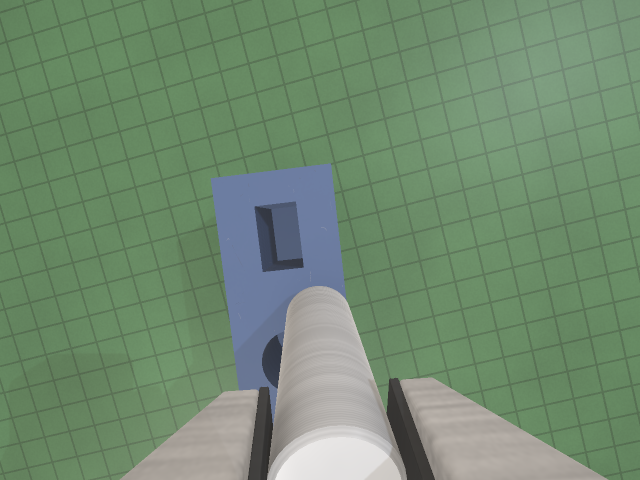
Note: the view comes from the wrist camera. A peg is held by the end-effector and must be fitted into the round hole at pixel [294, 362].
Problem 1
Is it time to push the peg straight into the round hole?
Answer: No. Swing the peg's back end 6° left and 6° to the near side, pivoting on its tip. Move the peg 3.5 mm left and 15.0 mm to the far side. Then guide it straight in.
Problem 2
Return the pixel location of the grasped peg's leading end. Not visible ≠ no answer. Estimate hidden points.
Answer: (318, 315)
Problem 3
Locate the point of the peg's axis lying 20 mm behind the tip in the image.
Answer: (322, 355)
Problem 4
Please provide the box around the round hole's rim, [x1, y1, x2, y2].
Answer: [261, 329, 327, 394]
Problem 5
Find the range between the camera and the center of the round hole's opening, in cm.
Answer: 9.8 cm
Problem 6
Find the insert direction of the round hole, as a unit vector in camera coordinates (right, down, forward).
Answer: [0.04, -0.06, 1.00]
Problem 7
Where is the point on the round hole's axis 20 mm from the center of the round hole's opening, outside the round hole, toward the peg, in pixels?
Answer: (283, 401)
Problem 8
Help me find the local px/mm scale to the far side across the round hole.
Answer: 3.6
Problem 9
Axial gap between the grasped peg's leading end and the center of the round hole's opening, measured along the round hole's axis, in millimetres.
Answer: 3.2 mm
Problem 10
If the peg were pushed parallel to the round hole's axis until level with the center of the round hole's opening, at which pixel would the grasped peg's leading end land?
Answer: (319, 311)
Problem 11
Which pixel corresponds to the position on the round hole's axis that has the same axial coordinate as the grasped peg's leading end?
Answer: (293, 367)
